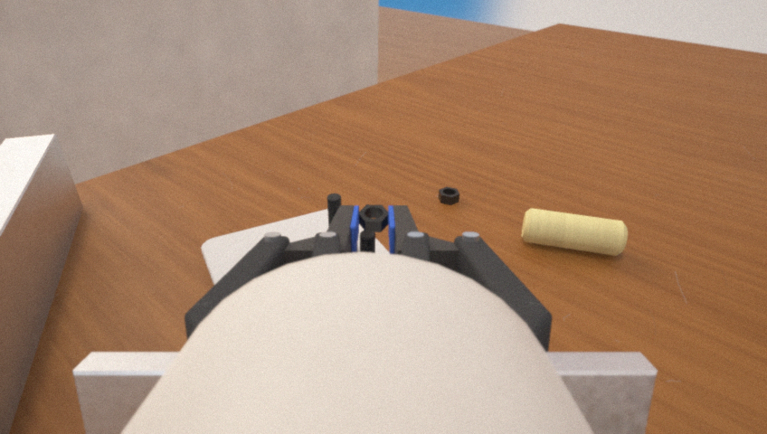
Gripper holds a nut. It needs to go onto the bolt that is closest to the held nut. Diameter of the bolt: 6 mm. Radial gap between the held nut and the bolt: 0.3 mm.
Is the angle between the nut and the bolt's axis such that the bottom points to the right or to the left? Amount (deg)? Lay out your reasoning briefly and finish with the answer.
Bottom at (373, 224)
10 mm back along its center line: (373, 201)
If it were straight, that would be at (374, 200)
The difference has a component of 0.5 px to the left
At about 2.88 px/mm, that's 0.5 / 2.88 = 0.2 mm
Its top leans asin(0.2 / 10) = 1° that way, so its bottom points to the right
=> right, 1 deg

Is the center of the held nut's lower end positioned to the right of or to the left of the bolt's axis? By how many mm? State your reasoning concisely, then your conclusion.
Bottom at (373, 224), bolt at (367, 233)
Gap along the axis ≈ 5.3 mm
Pushed straight on, it lands at (373, 236)
Its miss has a component of 6.1 px to the right
Scale that way ≈ 2.73 px/mm
Offset = 6.1 / 2.73 = 2.2 mm
=> right, 2.2 mm

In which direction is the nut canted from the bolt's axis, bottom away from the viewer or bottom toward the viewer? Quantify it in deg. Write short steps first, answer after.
If it were straight, the nut would be seen about 57° from end-on
It's seen about 51° from end-on
Its top leans 57 - 51 = 6° toward the viewer, so its bottom points away from the viewer
=> away, 6 deg

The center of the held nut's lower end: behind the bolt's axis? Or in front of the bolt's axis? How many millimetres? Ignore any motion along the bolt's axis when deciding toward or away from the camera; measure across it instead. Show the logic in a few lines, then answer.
Bottom at (373, 224), bolt at (367, 233)
Gap along the axis ≈ 5.3 mm
Pushed straight on, it lands at (373, 236)
Its miss has a component of 2.2 px toward the viewer
Scale that way ≈ 1.55 px/mm
Offset = 2.2 / 1.55 = 1.4 mm
=> in front, 1.4 mm
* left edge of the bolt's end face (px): (359, 233)
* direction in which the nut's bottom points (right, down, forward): [0.00, 0.78, 0.63]
